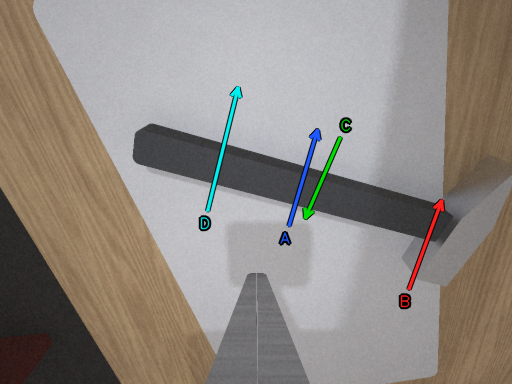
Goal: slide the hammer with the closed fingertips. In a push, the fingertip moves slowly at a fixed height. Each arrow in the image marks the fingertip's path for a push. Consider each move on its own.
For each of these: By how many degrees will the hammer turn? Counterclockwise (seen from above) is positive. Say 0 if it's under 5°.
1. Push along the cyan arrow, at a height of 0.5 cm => -22
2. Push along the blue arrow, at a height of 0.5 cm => -26
